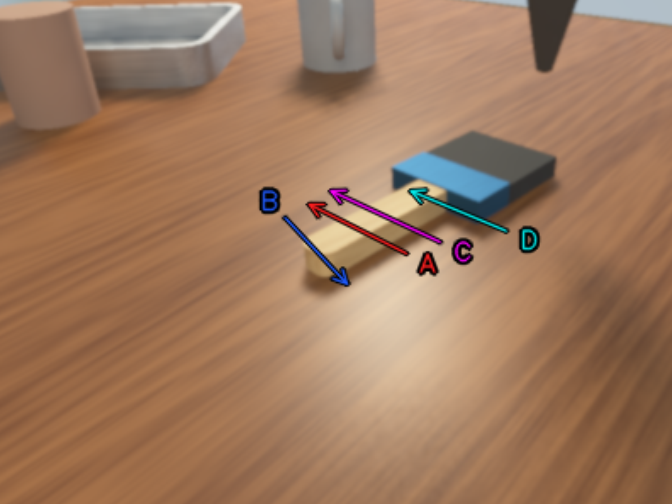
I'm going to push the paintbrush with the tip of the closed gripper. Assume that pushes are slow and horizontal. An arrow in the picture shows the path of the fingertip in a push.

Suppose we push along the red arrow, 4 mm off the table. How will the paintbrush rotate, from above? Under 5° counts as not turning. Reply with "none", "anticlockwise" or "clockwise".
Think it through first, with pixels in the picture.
The push goes from (406, 253) to (309, 204).
In the picture, it goes mostly left.
The center of mass is at (445, 187).
The push's line passes below the center of mass.
Pushing left, below the center of mass, turns it clockwise.
Answer: clockwise
